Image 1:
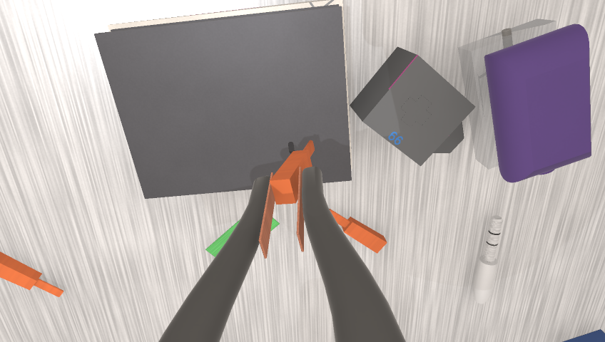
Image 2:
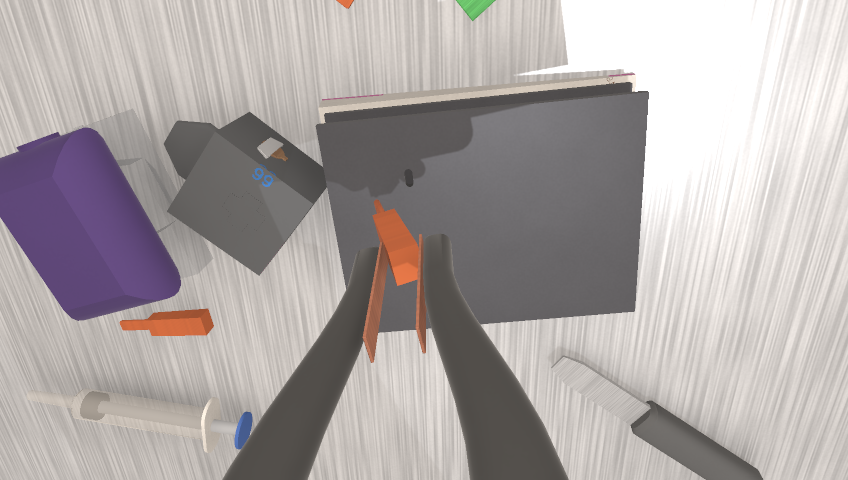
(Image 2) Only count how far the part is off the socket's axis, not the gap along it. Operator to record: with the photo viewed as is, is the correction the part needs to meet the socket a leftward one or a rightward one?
Rightward
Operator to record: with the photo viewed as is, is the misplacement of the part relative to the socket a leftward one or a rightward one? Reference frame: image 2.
Leftward
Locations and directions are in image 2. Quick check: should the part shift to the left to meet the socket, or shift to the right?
It should shift to the right.
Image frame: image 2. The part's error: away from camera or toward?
Away from the camera.
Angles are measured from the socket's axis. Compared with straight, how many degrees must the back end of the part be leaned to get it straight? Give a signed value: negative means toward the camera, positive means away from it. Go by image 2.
+4°
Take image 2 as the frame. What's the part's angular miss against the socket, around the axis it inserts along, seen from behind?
7 degrees counterclockwise
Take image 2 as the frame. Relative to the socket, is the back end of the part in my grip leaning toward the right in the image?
Yes
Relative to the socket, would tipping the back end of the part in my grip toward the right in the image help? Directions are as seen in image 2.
No
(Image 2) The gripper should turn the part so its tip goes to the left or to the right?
So the tip goes to the right.
